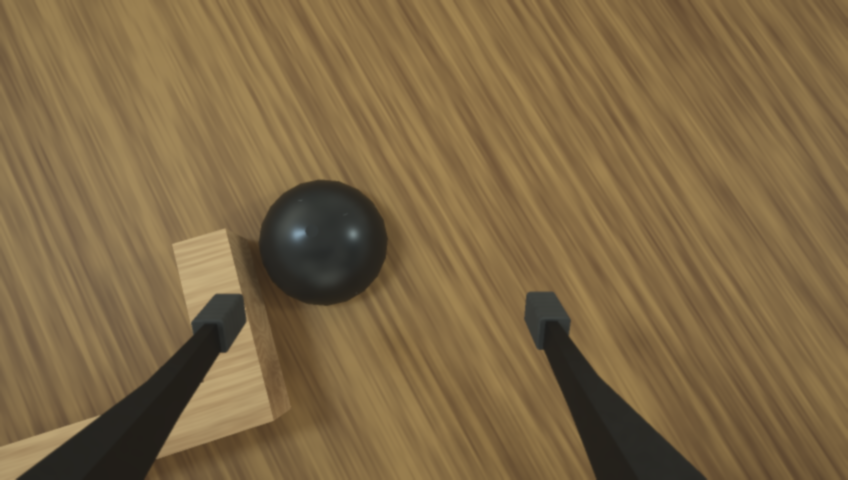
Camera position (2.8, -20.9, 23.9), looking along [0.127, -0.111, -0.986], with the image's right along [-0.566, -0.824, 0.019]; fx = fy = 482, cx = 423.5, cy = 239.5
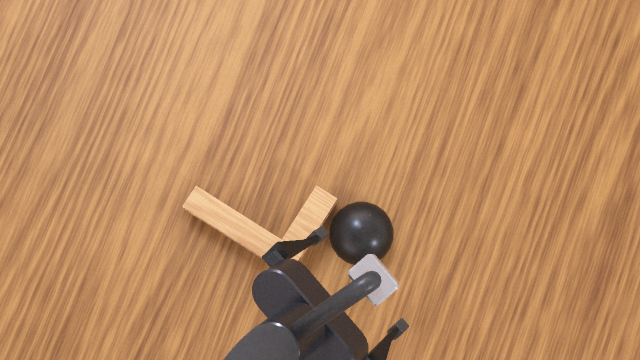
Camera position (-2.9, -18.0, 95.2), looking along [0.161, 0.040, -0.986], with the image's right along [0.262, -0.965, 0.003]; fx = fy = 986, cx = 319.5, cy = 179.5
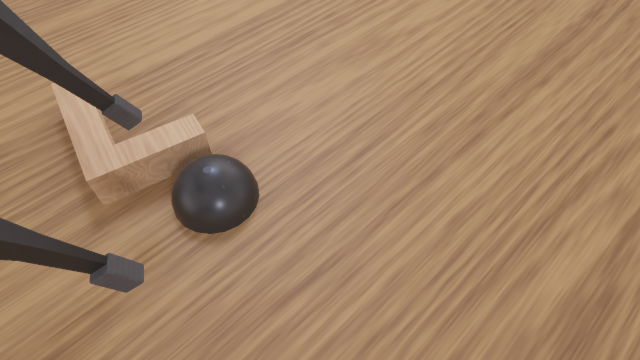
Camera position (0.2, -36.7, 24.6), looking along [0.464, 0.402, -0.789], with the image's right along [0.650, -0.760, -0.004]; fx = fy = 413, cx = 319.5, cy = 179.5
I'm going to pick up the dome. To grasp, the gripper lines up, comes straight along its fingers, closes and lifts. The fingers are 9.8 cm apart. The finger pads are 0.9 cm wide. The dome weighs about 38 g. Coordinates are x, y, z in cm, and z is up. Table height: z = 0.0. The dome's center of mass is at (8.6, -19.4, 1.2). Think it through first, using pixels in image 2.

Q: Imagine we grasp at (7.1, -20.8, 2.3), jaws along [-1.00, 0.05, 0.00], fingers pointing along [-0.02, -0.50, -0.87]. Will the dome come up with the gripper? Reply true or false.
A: Open fingertips: (357, 299) and (388, 201)
Their height above the table: 2.3 cm
Way in: clear.
The fingers overlap it by 1.1 cm from their tips.
They meet a corner or a slope.
That's too steep for friction to hold.
Answer: false
